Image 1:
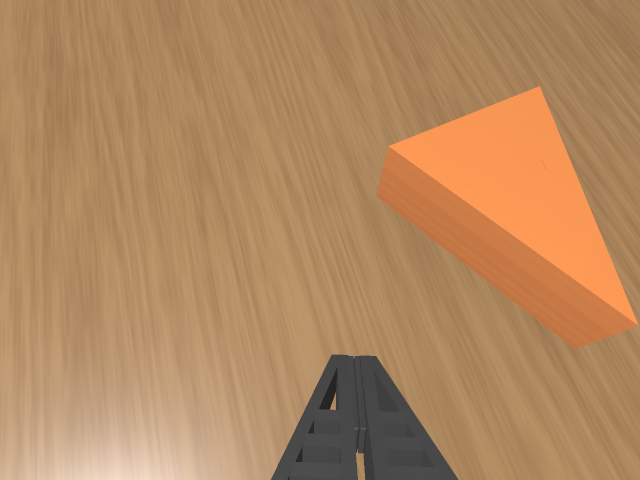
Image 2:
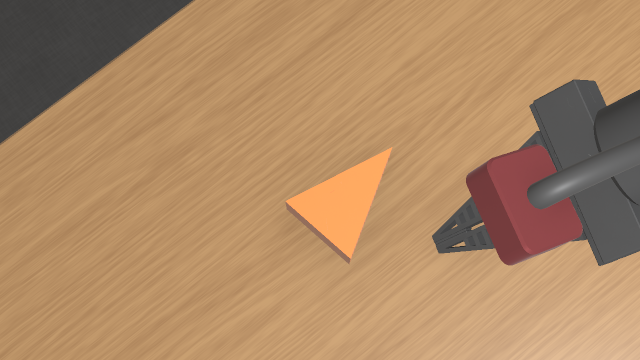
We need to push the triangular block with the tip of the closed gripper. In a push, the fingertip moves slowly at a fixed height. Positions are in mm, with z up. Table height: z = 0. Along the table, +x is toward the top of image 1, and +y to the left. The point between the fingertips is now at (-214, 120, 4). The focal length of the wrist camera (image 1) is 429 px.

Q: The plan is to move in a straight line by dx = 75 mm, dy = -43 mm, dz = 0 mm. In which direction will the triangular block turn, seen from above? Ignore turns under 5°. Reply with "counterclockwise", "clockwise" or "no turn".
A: clockwise
